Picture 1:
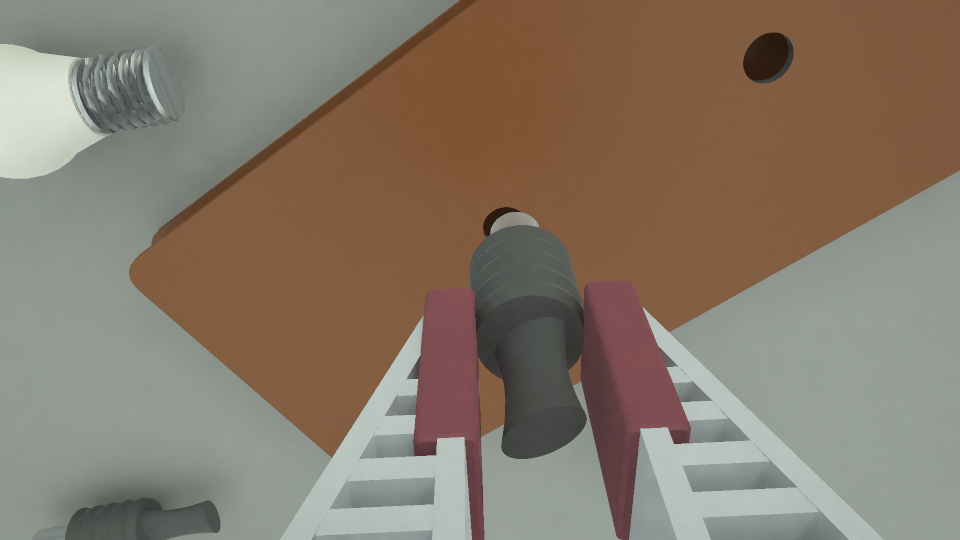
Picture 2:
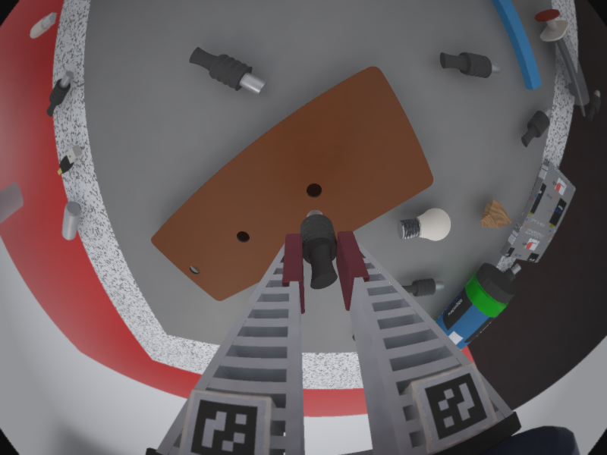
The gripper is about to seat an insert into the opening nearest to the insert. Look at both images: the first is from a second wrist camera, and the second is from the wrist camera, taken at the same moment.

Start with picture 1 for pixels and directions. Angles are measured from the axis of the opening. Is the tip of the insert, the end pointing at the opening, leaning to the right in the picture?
Yes
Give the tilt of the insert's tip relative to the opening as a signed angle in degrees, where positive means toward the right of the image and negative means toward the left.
+2°
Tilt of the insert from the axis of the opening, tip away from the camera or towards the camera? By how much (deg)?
1° towards
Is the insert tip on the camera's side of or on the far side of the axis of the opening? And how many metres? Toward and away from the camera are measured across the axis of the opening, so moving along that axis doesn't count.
0.008 m to the camera's side
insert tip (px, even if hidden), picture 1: (515, 233)
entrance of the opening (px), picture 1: (505, 227)
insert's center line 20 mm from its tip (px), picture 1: (523, 296)
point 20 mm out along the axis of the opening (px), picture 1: (514, 278)
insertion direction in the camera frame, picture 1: [-0.05, -0.50, 0.87]
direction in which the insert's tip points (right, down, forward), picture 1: [-0.02, -0.51, 0.86]
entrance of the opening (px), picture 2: (314, 190)
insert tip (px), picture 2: (315, 216)
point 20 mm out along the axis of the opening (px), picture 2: (315, 205)
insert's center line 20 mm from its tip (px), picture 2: (317, 237)
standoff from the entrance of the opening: 0.018 m
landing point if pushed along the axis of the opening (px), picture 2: (313, 202)
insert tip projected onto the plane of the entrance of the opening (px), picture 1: (506, 192)
